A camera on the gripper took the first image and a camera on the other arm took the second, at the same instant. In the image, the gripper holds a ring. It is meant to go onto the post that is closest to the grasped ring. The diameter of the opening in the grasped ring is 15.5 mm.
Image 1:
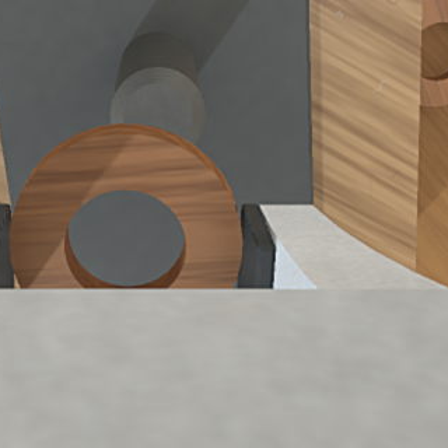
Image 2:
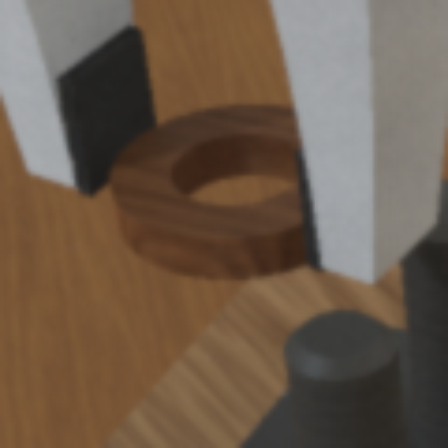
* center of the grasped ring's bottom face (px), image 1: (126, 232)
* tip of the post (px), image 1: (157, 118)
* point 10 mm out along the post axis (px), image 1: (158, 134)
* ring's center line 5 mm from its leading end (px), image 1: (125, 246)
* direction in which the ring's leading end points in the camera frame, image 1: [0.04, -0.39, 0.92]
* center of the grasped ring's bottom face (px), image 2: (244, 210)
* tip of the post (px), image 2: (339, 333)
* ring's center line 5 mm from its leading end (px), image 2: (238, 173)
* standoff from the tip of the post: 2.3 cm
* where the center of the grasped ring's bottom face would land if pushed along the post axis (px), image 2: (268, 367)
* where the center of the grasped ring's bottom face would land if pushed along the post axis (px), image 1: (130, 182)

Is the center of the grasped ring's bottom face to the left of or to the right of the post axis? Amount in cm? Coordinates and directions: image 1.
left, 0.4 cm

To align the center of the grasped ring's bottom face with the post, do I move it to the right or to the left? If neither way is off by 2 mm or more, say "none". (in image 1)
right

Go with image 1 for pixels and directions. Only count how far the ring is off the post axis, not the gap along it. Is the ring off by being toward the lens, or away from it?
Away from the lens, 10 mm.

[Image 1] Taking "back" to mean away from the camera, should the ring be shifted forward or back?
forward
